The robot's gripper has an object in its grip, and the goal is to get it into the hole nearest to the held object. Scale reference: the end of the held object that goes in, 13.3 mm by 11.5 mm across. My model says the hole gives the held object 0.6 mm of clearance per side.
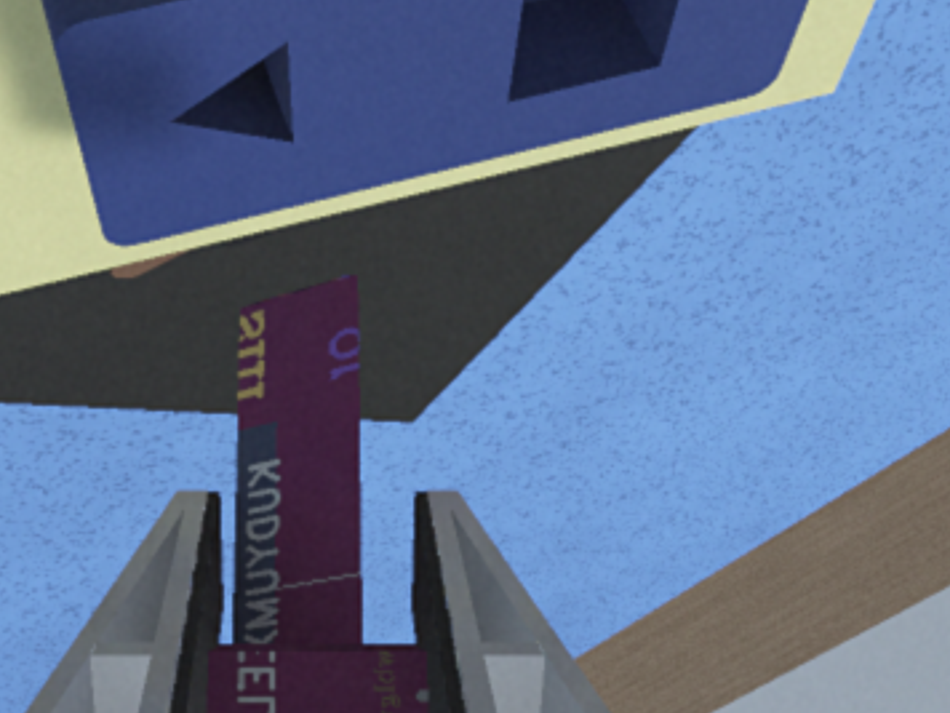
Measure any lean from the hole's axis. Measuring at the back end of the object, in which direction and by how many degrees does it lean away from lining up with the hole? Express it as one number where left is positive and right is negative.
+17°
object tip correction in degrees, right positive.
-17
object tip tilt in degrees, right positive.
17
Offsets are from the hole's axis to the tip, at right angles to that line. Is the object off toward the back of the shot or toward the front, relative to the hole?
Toward the back
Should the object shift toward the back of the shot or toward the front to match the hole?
Toward the front
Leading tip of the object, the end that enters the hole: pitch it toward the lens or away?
Away
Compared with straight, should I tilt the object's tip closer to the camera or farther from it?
Farther from the camera.
